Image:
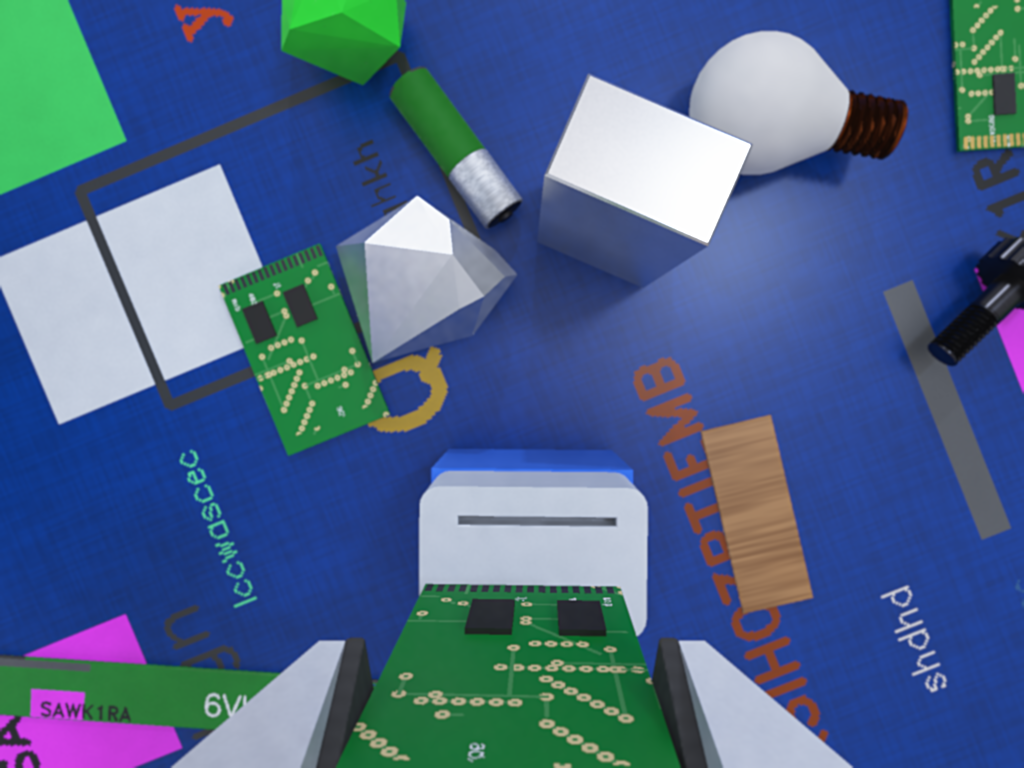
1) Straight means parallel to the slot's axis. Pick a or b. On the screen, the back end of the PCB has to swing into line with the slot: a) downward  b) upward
b
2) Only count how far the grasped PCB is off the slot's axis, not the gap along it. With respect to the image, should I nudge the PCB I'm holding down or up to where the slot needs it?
up
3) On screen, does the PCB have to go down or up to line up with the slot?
Up
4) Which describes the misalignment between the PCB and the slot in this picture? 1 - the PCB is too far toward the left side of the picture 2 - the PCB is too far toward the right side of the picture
1
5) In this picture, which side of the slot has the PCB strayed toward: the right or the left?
It has strayed toward the left.
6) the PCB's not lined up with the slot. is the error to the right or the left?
to the left
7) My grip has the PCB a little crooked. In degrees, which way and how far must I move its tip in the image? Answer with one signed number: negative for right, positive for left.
2°
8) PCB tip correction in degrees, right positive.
-2
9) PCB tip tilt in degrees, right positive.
2
